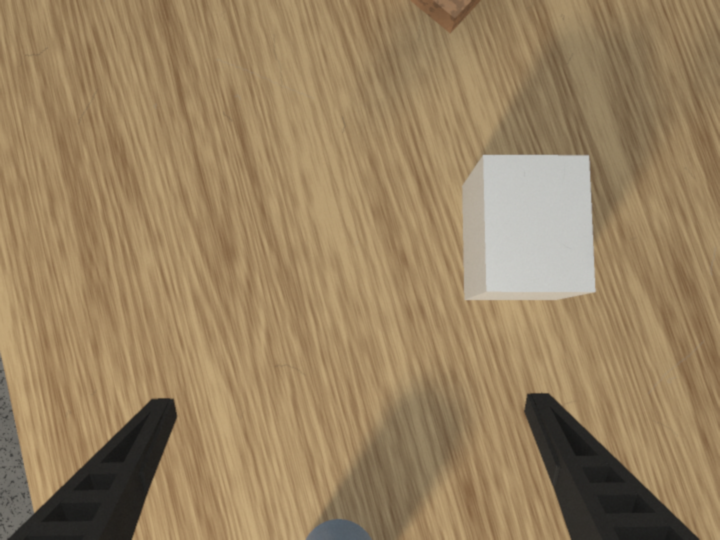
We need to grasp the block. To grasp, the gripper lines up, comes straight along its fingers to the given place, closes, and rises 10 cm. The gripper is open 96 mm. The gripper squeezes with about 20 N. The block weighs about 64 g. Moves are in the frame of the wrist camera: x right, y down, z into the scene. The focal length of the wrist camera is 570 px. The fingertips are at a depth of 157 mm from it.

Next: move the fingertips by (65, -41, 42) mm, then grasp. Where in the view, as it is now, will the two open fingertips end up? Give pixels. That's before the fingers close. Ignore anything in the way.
(403, 260) and (678, 257)

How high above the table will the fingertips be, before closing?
36 mm

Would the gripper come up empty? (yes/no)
no

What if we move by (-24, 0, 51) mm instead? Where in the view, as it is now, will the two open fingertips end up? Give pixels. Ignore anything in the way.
(155, 373) and (419, 369)

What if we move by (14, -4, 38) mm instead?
(253, 368) and (534, 364)

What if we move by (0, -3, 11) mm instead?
(187, 387) and (514, 382)

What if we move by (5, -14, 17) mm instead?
(210, 347) and (525, 343)

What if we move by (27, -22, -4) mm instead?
(271, 329) and (628, 324)

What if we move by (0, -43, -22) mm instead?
(145, 247) and (552, 241)
